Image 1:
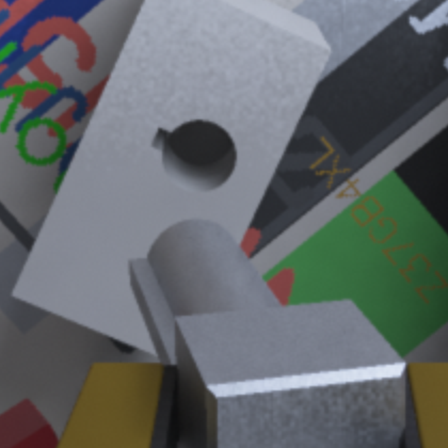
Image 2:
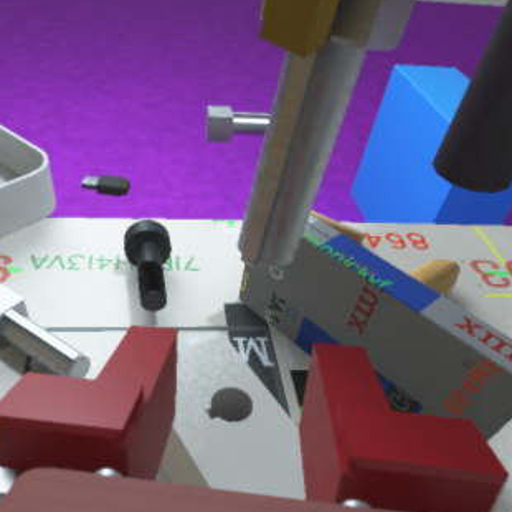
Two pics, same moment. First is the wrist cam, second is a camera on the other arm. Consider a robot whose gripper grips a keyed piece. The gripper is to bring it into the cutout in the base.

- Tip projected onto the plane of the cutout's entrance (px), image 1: (198, 156)
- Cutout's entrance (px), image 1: (199, 156)
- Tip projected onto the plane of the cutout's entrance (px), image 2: (231, 404)
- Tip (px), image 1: (192, 264)
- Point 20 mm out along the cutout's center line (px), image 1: (198, 179)
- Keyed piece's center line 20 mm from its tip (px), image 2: (286, 181)
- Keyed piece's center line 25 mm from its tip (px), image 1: (223, 318)
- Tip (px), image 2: (264, 253)
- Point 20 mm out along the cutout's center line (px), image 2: (238, 373)
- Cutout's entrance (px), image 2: (232, 404)
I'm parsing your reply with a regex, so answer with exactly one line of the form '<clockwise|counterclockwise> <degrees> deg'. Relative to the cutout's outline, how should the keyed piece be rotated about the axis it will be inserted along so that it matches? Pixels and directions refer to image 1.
clockwise 25.2 deg
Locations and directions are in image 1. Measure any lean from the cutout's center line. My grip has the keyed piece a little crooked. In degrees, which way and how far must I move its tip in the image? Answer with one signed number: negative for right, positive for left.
-11.4°
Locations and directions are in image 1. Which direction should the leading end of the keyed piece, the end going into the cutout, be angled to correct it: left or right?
right
